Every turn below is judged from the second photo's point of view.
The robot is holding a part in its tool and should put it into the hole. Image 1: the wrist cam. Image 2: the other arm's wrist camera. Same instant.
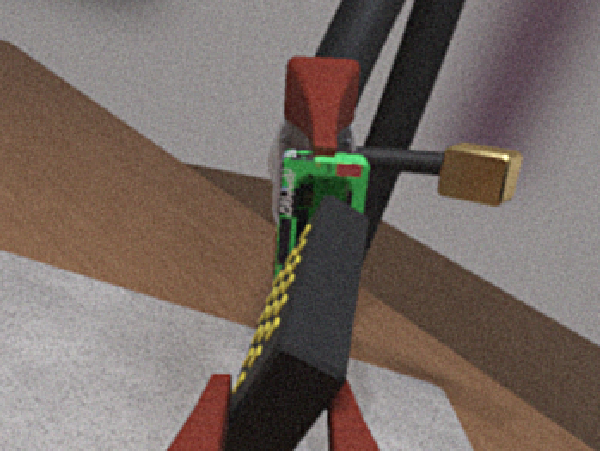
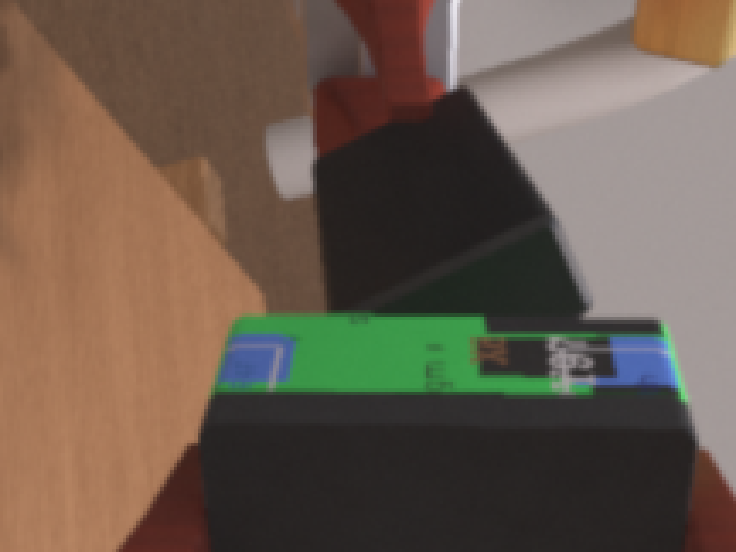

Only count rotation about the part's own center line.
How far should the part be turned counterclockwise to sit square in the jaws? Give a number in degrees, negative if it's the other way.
-26
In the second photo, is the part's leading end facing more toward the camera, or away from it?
toward
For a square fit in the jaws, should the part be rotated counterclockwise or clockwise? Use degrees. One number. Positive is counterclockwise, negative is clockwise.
-26
